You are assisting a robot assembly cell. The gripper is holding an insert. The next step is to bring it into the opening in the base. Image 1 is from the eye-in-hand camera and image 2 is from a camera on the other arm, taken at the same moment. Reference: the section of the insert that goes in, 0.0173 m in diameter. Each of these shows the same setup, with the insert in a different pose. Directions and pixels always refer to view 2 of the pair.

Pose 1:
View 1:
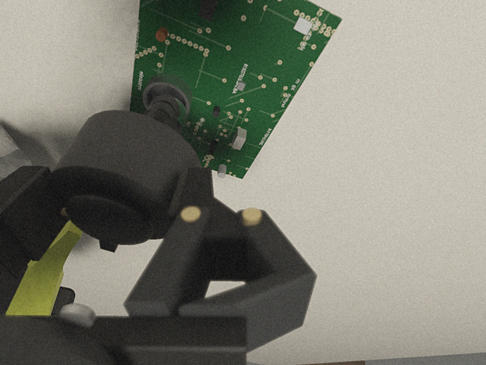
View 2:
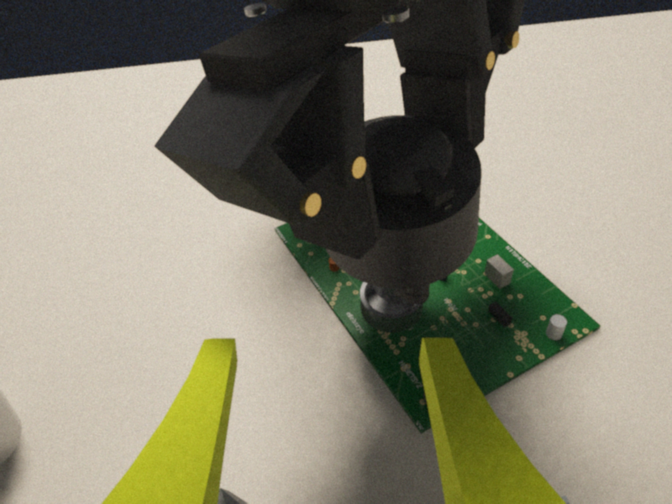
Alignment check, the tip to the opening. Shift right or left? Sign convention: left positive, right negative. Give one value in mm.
2

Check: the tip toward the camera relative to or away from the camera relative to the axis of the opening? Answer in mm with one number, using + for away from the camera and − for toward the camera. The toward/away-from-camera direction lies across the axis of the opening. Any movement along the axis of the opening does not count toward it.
1

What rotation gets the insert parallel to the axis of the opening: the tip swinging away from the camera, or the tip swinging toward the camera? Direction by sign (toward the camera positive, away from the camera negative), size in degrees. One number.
6

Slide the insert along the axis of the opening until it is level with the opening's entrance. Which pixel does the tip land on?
(398, 290)

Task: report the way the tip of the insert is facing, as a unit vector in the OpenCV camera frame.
[0.09, 0.61, 0.79]

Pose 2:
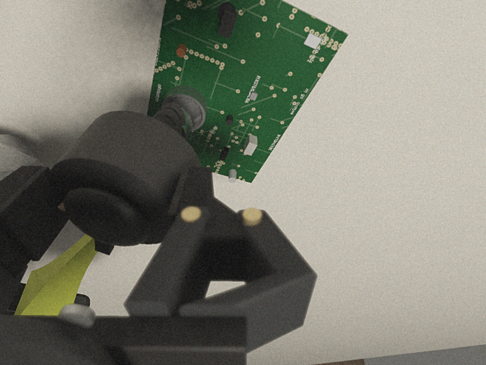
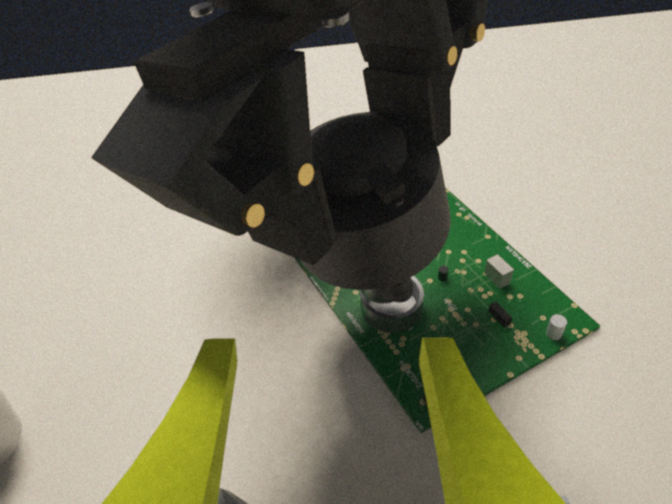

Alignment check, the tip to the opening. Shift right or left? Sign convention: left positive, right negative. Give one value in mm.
-2

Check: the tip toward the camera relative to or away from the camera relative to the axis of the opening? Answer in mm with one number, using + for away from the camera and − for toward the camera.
-1

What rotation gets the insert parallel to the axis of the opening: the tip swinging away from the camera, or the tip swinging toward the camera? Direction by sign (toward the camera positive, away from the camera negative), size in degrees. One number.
7

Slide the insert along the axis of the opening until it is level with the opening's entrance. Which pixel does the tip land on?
(385, 295)

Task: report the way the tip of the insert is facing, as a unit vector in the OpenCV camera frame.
[0.21, 0.59, 0.78]
